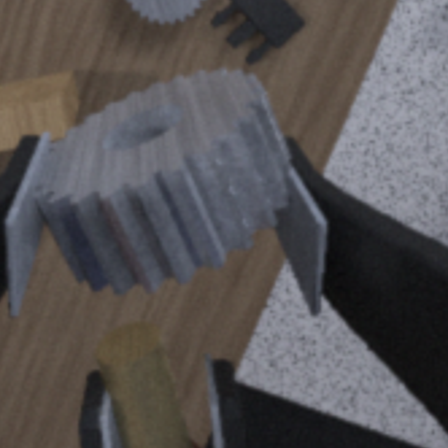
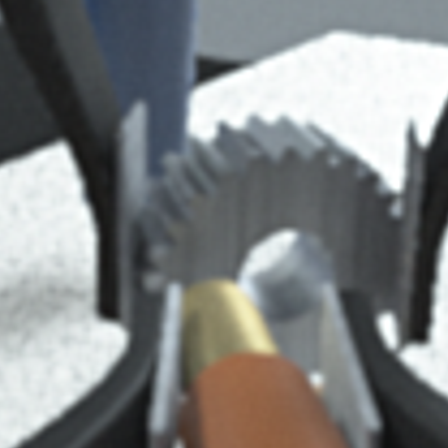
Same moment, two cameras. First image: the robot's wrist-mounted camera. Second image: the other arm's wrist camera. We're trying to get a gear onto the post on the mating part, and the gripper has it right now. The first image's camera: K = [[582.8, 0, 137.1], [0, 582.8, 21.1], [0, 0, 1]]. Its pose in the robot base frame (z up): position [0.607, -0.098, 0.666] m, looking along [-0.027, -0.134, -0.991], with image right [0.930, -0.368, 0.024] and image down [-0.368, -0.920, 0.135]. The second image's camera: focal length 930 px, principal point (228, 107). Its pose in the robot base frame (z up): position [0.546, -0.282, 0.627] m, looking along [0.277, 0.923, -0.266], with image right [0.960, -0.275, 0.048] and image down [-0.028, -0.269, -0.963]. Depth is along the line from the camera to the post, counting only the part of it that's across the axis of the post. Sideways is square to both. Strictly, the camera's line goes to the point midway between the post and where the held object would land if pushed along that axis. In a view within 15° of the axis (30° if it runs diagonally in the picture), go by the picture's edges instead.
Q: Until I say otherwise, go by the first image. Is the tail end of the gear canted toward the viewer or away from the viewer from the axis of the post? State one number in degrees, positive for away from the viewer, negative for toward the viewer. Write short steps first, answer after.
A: If it were straight, the gear would be seen about 70° from end-on
It's seen about 62° from end-on
Its tail end leans 70 - 62 = 8° toward the viewer, so its leading end points away from the viewer
Final answer: -8
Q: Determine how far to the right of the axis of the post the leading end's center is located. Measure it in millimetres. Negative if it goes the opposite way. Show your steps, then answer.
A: Leading end at (178, 205), post at (127, 342)
Gap along the axis ≈ 22.4 mm
Pushed straight on, it lands at (208, 314)
Its miss has a component of 85.6 px to the right
Scale that way ≈ 5.17 px/mm
Offset = 85.6 / 5.17 = 16.6 mm
Final answer: 16.6
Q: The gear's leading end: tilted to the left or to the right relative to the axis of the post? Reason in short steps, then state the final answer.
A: Leading end at (178, 205)
10 mm back along its center line: (158, 161)
If it were straight, that would be at (164, 156)
The difference has a component of 7.8 px to the left
At about 5.19 px/mm, that's 7.8 / 5.19 = 1.5 mm
Its tail end leans asin(1.5 / 10) = 9° that way, so its leading end points to the right
Final answer: right
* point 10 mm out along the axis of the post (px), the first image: (113, 293)
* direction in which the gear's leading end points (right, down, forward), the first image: [0.40, 0.90, 0.18]
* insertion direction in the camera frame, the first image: [0.27, 0.96, 0.04]
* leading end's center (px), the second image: (287, 278)
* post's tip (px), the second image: (212, 325)
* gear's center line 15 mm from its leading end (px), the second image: (257, 238)
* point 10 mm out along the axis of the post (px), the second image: (201, 298)
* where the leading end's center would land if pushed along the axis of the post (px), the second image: (324, 333)
